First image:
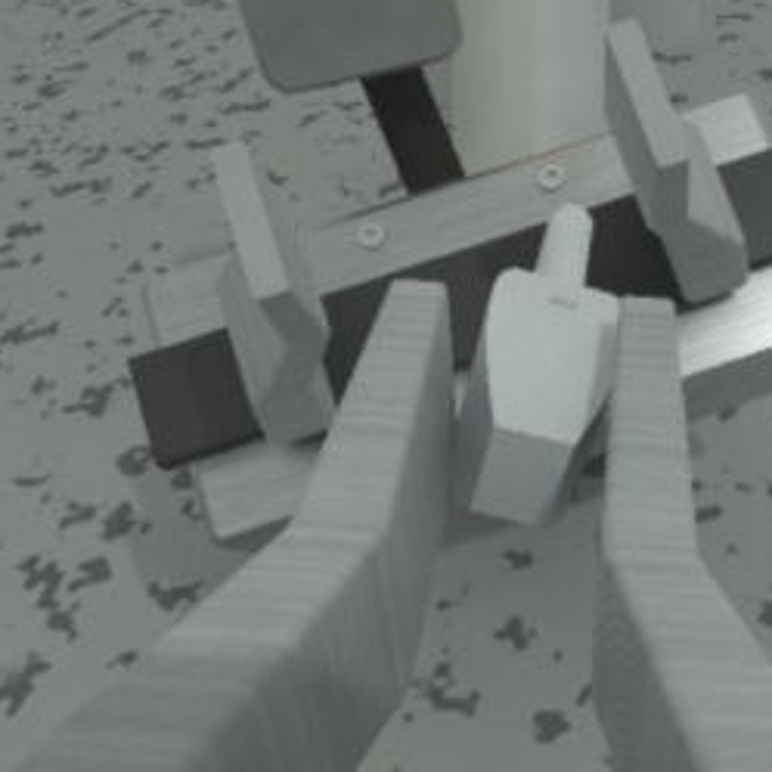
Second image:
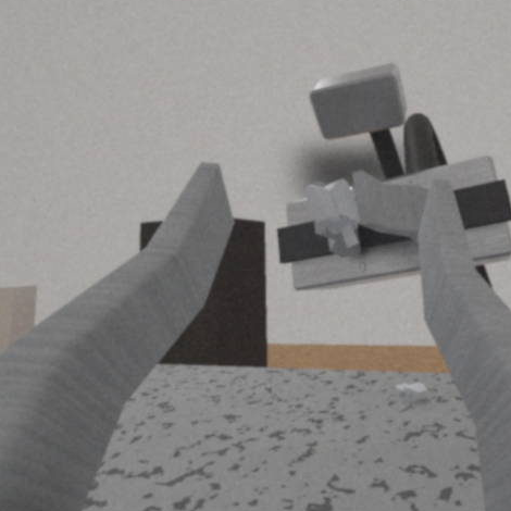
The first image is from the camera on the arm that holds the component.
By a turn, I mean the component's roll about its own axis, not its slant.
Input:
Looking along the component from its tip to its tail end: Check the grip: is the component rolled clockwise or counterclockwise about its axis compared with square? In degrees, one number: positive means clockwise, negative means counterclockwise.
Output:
-13
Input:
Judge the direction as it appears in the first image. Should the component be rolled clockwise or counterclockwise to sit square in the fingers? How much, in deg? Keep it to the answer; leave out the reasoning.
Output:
13° counterclockwise
